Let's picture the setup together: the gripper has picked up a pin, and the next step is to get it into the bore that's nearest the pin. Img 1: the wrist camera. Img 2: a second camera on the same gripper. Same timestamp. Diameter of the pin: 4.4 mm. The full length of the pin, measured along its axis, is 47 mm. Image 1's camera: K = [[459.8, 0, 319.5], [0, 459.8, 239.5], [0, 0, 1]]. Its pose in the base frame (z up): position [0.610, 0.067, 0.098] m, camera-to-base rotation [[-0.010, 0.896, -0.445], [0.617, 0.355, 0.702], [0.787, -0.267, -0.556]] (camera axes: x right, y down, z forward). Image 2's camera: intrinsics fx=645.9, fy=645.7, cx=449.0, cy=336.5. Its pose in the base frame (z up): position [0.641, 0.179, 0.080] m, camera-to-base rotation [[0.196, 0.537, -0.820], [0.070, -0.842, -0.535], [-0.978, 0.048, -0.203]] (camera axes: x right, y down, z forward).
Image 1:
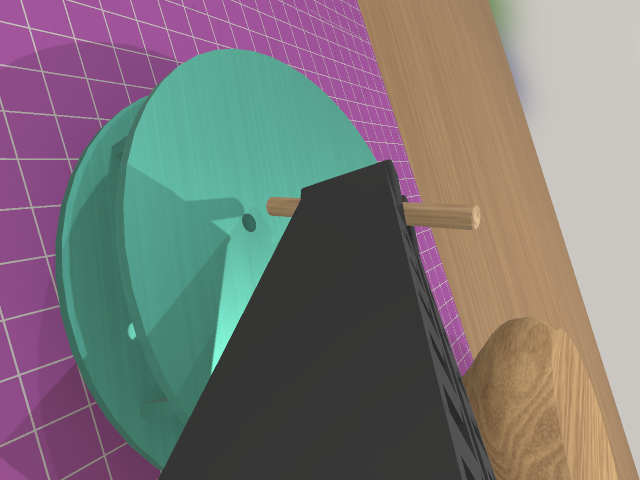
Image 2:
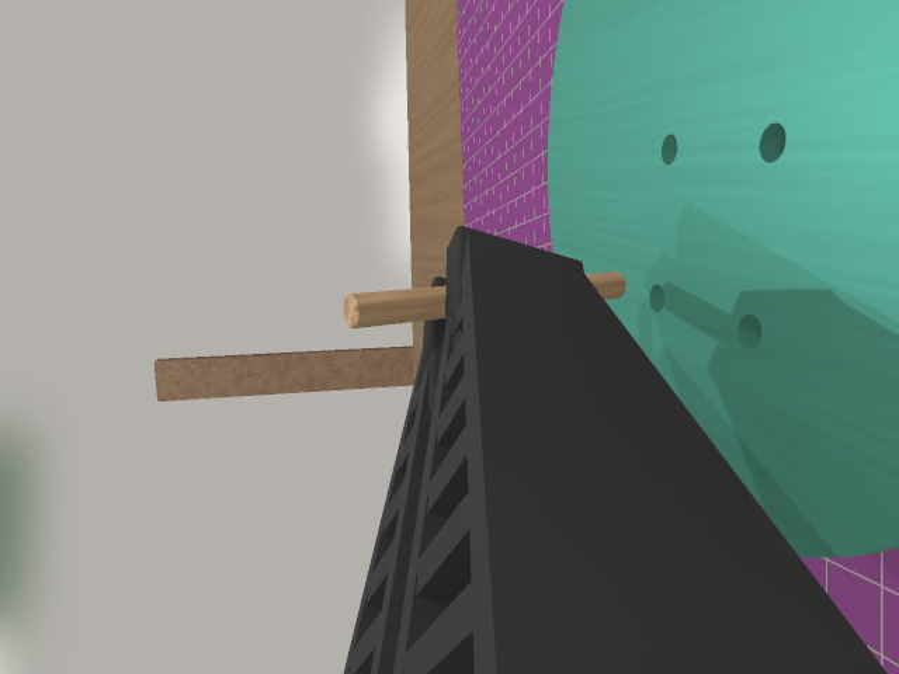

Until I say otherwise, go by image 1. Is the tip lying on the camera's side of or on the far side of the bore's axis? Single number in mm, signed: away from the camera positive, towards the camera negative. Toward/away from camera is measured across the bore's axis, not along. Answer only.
2.7
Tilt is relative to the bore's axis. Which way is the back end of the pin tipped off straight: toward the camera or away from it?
The back end is tipped toward the camera.
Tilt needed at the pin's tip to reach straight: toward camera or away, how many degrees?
Toward, 7°
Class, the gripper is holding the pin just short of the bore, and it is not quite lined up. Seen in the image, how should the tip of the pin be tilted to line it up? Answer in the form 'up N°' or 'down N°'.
down 19°
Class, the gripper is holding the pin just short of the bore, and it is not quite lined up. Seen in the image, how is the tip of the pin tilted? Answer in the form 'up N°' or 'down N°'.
up 19°
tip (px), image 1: (271, 206)
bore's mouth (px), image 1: (249, 222)
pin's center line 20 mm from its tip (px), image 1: (344, 210)
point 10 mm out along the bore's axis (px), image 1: (280, 209)
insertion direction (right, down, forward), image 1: [-0.79, 0.27, 0.56]
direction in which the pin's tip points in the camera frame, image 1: [-0.81, -0.08, 0.58]
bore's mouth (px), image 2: (656, 298)
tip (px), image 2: (616, 285)
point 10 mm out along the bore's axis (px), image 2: (599, 300)
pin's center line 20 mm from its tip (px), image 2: (519, 294)
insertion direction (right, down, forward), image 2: [0.98, -0.05, 0.20]
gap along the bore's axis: 6.0 mm
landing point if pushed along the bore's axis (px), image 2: (650, 284)
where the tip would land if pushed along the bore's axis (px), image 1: (253, 214)
